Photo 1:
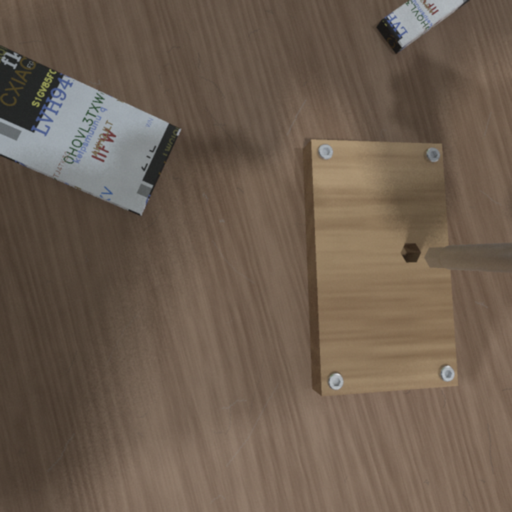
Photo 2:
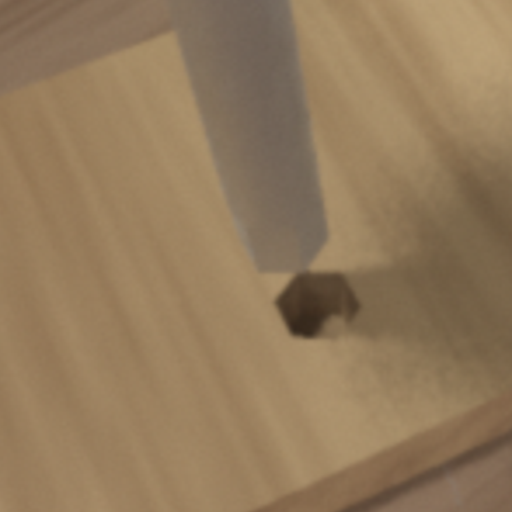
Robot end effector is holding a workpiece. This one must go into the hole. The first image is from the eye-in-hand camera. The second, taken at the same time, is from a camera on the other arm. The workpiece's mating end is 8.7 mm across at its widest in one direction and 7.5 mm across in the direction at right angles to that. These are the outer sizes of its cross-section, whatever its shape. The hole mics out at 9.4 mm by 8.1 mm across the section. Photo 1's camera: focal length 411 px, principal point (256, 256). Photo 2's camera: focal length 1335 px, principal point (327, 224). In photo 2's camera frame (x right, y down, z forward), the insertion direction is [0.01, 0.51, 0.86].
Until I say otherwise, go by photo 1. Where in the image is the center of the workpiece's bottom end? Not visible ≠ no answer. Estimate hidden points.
(433, 257)
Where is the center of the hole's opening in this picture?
(410, 252)
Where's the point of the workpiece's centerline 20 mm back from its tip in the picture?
(470, 257)
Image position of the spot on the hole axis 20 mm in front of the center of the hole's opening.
(440, 247)
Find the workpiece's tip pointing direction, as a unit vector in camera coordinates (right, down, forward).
[-0.17, 0.00, 0.98]
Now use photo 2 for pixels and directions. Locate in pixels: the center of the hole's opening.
(317, 304)
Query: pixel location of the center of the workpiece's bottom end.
(284, 240)
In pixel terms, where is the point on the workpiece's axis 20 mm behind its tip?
(258, 127)
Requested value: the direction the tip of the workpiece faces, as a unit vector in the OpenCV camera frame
[0.08, 0.48, 0.88]
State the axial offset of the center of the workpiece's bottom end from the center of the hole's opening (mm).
16.0
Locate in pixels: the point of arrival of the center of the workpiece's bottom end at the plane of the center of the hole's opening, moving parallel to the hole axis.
(289, 315)
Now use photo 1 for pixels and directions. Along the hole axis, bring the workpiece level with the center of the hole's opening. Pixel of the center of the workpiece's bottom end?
(411, 260)
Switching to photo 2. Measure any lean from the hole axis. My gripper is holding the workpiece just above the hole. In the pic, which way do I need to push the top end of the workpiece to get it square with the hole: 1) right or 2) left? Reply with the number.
1
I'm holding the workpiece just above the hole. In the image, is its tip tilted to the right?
Yes
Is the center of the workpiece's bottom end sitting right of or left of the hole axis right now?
Left
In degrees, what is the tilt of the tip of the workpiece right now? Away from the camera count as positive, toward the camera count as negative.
+2°
